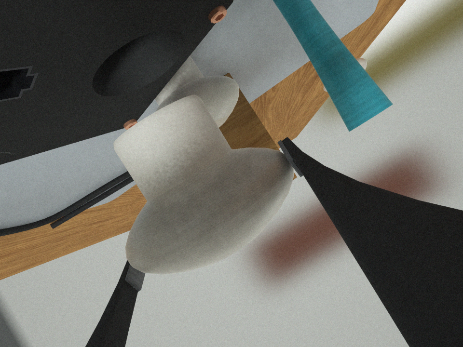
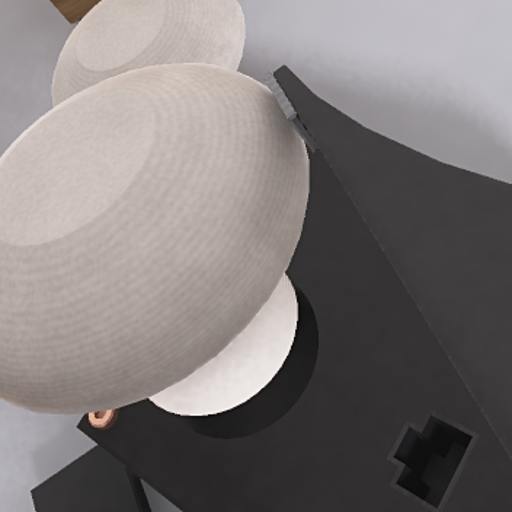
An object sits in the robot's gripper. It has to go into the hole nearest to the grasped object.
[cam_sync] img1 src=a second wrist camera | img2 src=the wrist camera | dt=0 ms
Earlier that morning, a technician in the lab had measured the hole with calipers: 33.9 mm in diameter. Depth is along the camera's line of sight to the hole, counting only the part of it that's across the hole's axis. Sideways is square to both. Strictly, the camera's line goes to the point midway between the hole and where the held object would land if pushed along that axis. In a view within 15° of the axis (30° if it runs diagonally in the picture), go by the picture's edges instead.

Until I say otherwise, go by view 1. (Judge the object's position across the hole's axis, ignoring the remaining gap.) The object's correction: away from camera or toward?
Away from the camera.

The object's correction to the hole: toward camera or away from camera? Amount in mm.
Away from camera, 6.9 mm.

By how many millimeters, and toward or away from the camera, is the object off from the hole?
6.9 mm toward the camera.

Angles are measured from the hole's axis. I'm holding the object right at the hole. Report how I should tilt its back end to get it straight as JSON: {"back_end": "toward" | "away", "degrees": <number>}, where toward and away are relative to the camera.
{"back_end": "toward", "degrees": 9}

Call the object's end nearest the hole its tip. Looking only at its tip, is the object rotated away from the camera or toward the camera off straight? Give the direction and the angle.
Toward the camera, 9°

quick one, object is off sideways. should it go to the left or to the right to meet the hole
to the right

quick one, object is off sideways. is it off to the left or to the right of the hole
to the left
